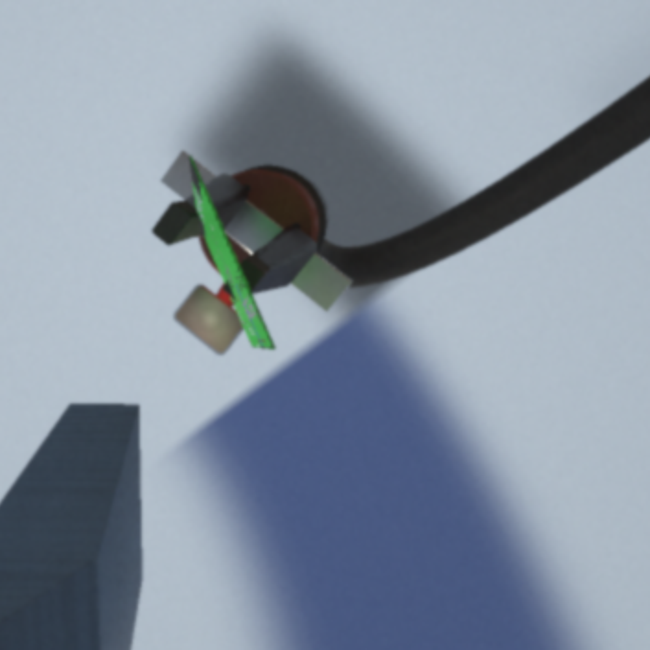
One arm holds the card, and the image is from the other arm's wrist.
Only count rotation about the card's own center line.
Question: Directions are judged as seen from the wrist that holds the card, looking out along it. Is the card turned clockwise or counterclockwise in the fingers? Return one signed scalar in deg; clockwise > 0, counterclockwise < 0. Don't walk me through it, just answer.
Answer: -28
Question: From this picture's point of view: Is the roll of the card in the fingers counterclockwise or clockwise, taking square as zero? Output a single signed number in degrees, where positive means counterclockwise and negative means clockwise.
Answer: -28
